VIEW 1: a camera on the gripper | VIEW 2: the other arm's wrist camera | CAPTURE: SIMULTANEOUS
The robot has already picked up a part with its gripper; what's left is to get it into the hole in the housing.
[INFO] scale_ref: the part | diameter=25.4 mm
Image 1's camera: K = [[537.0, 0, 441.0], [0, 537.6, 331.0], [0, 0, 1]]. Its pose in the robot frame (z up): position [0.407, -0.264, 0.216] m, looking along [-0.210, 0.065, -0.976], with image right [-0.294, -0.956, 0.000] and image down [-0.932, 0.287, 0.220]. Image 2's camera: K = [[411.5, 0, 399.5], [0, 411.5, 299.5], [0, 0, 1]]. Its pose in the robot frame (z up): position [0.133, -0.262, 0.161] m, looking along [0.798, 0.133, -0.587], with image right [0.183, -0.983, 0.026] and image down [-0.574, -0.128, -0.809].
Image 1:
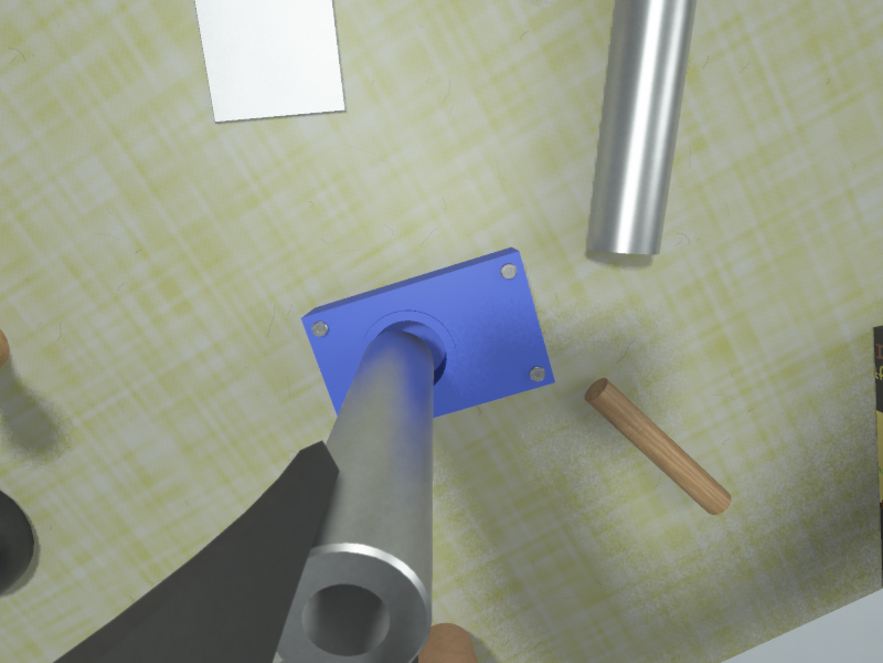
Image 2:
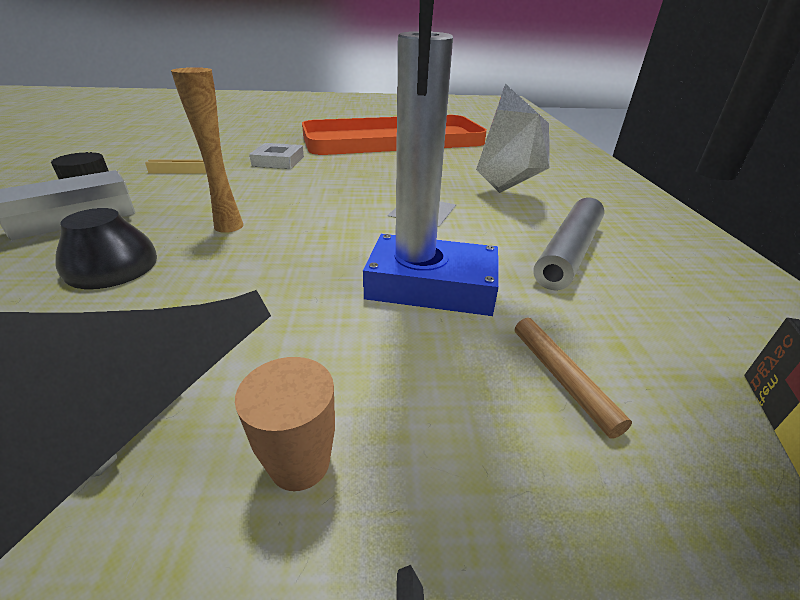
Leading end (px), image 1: (397, 365)
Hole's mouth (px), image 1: (408, 358)
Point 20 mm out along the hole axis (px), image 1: (404, 374)
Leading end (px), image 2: (415, 251)
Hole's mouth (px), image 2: (421, 254)
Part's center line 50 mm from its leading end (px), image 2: (419, 174)
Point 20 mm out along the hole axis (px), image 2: (423, 225)
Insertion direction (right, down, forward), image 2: [-0.03, 0.81, 0.59]
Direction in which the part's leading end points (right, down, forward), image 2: [-0.02, 0.78, 0.62]
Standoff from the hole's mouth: 2.3 mm
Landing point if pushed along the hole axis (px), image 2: (415, 254)
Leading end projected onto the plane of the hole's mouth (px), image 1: (398, 363)
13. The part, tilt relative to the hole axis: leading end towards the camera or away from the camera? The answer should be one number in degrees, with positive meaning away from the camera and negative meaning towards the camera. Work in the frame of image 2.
3
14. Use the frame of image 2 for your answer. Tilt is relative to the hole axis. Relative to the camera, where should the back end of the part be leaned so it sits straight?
Away from the camera
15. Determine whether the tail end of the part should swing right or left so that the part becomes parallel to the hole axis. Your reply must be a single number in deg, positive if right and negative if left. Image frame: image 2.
0
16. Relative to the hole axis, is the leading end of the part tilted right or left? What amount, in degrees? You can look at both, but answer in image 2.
0°
